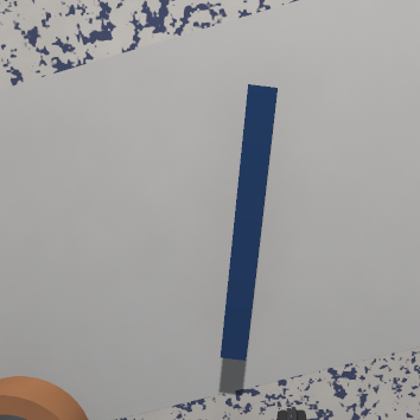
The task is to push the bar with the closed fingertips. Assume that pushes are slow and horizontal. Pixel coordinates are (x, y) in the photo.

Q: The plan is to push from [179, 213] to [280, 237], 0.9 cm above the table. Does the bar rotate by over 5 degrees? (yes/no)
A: yes
